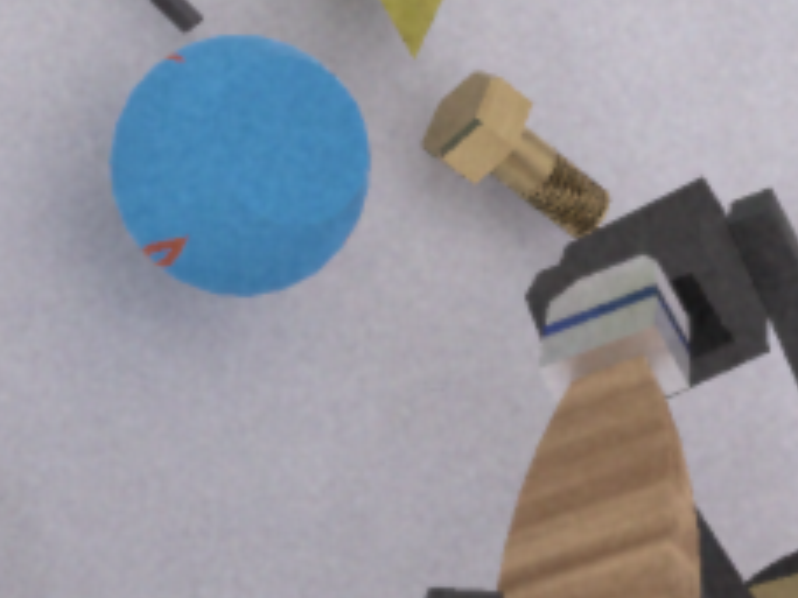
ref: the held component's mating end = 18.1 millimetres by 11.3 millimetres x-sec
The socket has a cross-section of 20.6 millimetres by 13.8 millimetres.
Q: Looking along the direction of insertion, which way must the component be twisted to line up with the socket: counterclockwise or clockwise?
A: counterclockwise
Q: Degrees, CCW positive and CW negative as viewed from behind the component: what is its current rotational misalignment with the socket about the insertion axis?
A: -5.5°
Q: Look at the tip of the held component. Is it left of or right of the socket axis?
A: Left
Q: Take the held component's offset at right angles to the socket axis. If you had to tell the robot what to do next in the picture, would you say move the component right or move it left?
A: I'd say move it right.
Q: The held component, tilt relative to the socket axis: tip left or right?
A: Left
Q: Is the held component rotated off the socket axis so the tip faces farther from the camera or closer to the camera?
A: Closer
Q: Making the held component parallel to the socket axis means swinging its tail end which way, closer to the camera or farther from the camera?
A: Closer
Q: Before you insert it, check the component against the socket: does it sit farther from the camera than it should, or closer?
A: Closer
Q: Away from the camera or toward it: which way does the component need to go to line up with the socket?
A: away
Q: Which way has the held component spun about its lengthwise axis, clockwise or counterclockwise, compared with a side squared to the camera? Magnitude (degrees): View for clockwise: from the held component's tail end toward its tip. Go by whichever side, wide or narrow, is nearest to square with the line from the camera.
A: Counterclockwise, 29.7°
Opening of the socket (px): (655, 334)
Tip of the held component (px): (620, 284)
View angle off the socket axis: 33.2°
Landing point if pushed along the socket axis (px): (621, 281)
